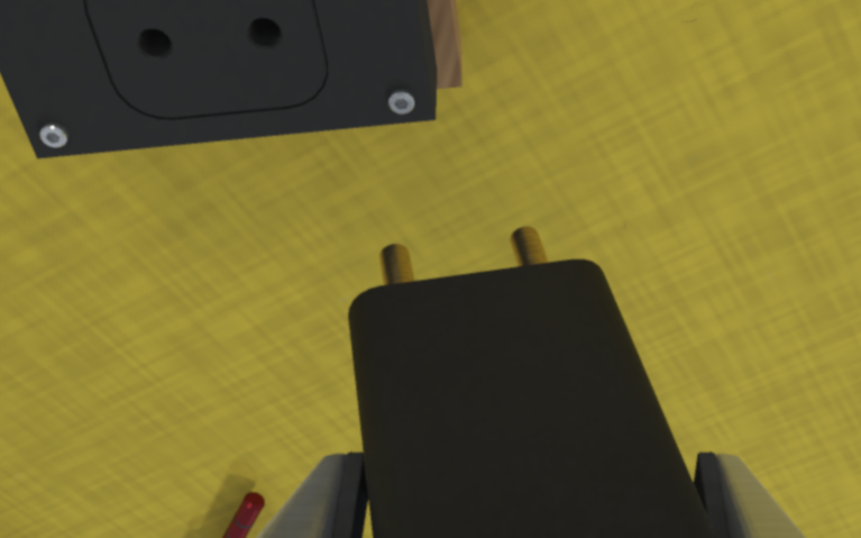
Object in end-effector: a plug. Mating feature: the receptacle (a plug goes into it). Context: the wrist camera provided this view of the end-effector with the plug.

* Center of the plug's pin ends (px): (459, 244)
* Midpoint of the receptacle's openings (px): (209, 38)
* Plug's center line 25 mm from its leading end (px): (490, 364)
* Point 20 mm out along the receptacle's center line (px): (185, 98)
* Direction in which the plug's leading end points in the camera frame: [-0.21, -0.57, 0.79]
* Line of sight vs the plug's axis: 39 degrees
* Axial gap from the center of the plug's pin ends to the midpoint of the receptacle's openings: 45.9 mm
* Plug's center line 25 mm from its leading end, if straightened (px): (460, 369)
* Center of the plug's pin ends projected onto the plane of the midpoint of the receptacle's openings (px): (458, 84)
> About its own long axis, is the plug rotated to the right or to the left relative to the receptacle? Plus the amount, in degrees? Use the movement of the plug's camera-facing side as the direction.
Right, 4 degrees
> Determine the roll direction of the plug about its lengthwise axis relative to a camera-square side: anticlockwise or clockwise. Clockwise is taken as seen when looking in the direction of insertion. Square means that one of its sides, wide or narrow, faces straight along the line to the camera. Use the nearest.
Clockwise
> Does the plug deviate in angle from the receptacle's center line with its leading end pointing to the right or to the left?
Left
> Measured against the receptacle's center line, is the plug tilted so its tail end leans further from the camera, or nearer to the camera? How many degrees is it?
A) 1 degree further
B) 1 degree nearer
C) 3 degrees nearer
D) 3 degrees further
C
